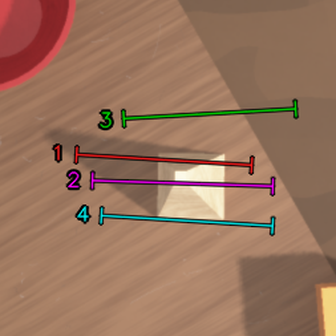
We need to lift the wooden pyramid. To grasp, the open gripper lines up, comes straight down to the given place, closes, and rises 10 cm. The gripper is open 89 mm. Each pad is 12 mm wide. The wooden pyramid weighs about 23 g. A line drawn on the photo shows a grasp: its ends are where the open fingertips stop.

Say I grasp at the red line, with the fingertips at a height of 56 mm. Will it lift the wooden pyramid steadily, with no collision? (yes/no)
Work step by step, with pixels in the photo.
Open fingertips: (76, 154) and (251, 165)
Way in: clear.
The fingers overlap it by 13 mm from their tips.
Width at the pads: 13 mm
Once gripped, the pads press on it about 15° from head-on.
Weight: about 23 g
Center of mass: (188, 183), 4 mm horizontally from the middle of where it's gripped
The pads can hold that.
Answer: yes
